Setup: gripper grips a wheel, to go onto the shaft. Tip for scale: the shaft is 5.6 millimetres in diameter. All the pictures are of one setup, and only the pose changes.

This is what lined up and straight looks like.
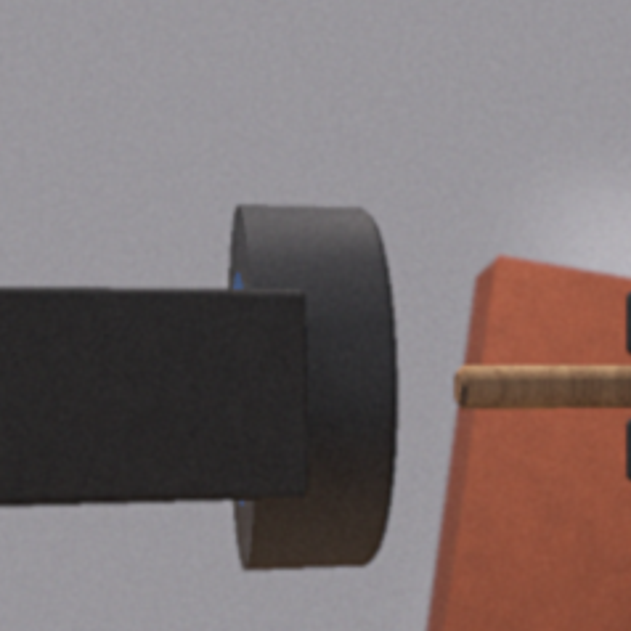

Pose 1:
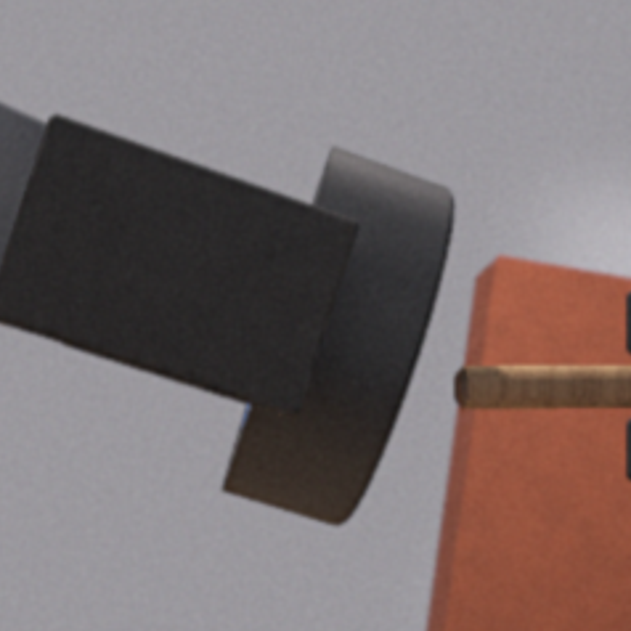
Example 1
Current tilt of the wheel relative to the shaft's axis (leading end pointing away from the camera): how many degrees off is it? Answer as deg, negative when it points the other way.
-4
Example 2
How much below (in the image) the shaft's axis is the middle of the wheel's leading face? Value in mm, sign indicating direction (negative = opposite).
-4
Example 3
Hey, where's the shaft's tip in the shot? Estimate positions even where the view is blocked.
(456, 388)
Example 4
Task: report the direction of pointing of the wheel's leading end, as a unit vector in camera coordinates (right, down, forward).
[0.94, 0.30, 0.18]
